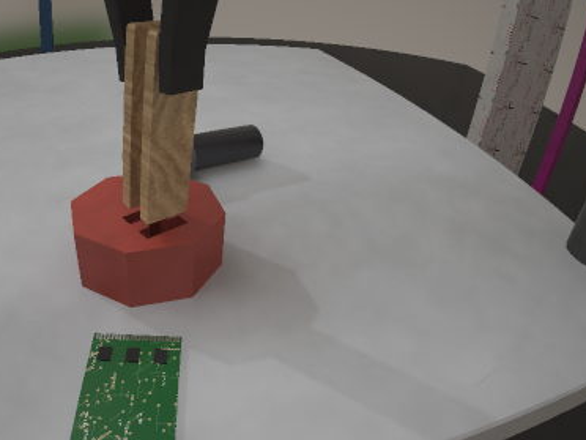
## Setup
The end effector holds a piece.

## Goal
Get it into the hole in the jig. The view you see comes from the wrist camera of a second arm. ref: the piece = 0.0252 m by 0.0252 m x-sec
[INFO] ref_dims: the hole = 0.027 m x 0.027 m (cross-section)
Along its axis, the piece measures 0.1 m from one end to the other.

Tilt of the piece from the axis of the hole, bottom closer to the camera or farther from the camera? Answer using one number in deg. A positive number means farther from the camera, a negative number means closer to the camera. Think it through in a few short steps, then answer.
If it were straight, the piece would be seen about 59° from end-on
It's seen about 57° from end-on
Its tail end leans 59 - 57 = 2° closer to the camera, so its bottom points farther from the camera
So: 2
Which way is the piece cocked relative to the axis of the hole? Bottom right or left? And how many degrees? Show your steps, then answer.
Bottom at (154, 208)
50 mm back along its center line: (158, 124)
If it were straight, that would be at (153, 122)
The difference has a component of 5.1 px right
At about 2.04 px/mm, that's 5.1 / 2.04 = 2.5 mm
Its tail end leans asin(2.5 / 50) = 3° that way, so its bottom points left
So: Left, 3°
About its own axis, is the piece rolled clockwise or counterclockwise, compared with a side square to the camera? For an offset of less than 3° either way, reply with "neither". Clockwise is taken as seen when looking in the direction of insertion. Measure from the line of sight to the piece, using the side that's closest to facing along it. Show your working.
Across its bottom, its midline runs from (136, 214) to (171, 202)
Square to the camera, that would run from (133, 207) to (175, 208)
So it's rolled about 34° counterclockwise
So: Counterclockwise
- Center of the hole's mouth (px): (154, 219)
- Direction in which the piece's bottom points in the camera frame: [-0.13, 0.71, 0.69]
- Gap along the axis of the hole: 7.5 mm
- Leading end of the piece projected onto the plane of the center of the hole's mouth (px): (154, 219)
